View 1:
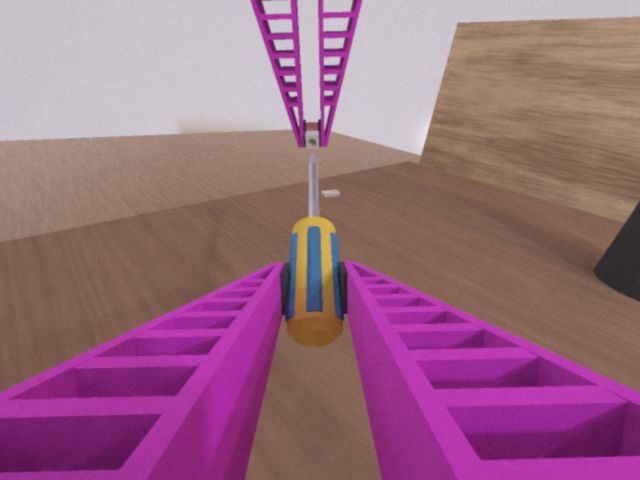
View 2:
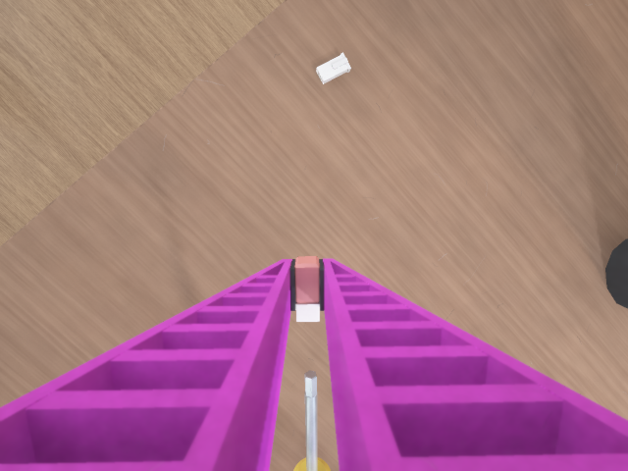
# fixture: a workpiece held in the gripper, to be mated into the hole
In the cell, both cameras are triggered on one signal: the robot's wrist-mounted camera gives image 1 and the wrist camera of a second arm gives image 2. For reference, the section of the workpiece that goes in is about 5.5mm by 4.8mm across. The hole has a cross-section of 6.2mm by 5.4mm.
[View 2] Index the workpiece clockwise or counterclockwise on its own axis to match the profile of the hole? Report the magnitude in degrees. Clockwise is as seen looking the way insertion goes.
Unclear from this view: somewhere between 17° clockwise and 14° counterclockwise. I'd look again from closer, or from another side.

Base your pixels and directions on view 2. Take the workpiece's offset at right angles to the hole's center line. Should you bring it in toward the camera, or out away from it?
Out away from it

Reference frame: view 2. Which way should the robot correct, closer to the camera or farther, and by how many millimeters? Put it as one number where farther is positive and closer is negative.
+3.0 mm

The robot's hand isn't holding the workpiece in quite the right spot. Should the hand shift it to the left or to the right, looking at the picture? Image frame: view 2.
It should shift it to the left.

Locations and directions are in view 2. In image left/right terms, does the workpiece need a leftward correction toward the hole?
Yes

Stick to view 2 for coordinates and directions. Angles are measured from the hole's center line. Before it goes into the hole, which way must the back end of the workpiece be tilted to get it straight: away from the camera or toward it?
The back end must be tilted 2° toward the camera.

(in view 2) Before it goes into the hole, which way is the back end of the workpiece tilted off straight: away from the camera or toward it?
The back end is tilted 2° away from the camera.

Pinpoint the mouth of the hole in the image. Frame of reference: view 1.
(312, 142)

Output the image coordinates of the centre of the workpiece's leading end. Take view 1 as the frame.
(313, 157)

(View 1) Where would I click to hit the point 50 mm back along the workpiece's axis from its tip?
(313, 210)

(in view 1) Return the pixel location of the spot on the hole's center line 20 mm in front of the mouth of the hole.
(312, 156)

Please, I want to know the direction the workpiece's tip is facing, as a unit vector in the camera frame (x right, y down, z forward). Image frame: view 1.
[-0.02, -0.73, 0.68]

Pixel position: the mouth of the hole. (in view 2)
(308, 314)

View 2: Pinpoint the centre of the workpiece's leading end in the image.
(310, 374)

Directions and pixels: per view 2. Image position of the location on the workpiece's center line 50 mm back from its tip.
(311, 455)

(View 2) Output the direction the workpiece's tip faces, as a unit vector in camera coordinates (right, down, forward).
[-0.01, -0.95, -0.32]

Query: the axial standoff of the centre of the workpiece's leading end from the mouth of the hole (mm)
27.0 mm

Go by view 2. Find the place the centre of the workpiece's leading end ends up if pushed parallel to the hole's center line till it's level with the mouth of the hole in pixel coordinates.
(309, 318)

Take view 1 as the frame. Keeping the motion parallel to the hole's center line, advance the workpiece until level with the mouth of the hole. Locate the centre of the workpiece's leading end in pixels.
(313, 138)

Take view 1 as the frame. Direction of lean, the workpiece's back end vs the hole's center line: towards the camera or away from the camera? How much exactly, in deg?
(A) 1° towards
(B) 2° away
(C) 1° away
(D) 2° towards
B

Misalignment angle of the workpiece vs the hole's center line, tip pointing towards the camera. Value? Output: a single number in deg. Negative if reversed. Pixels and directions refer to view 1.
2
